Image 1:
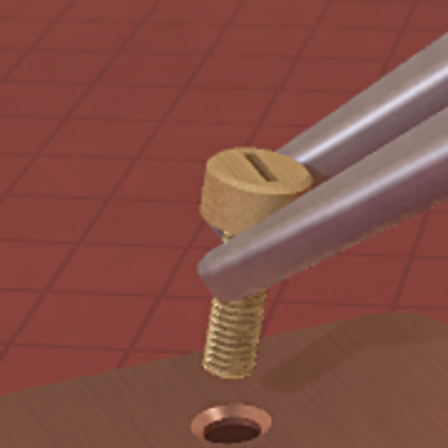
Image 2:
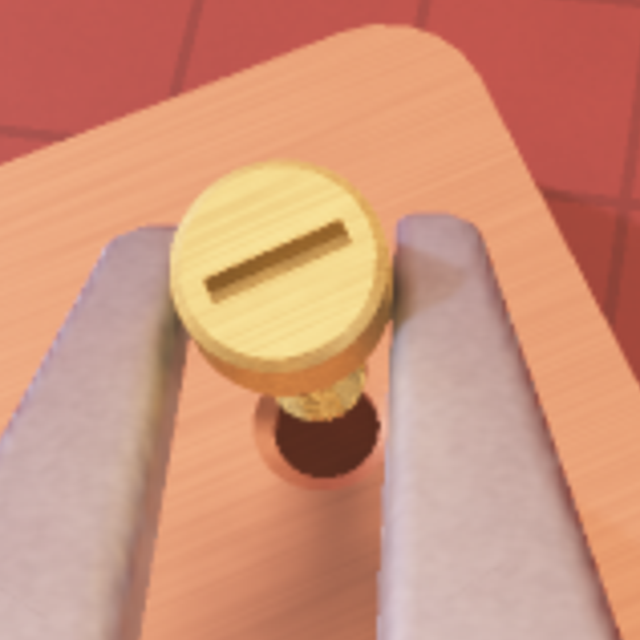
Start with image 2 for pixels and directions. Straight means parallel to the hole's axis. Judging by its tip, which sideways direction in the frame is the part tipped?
Right

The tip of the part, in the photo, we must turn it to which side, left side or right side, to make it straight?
left

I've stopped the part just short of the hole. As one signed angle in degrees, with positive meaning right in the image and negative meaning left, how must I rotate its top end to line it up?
2.1°

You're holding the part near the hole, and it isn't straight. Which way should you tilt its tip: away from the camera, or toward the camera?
toward

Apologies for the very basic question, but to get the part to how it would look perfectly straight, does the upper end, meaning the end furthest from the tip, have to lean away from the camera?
Yes
